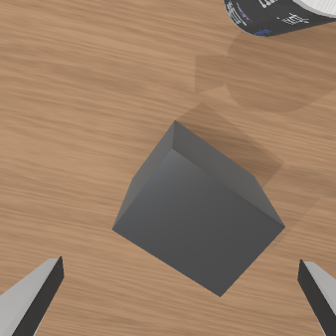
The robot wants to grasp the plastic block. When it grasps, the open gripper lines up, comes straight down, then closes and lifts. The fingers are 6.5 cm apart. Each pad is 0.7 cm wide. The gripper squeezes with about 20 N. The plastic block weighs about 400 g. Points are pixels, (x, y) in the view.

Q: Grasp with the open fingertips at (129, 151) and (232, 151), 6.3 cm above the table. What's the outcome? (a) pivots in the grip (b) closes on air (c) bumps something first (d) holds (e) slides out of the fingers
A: e
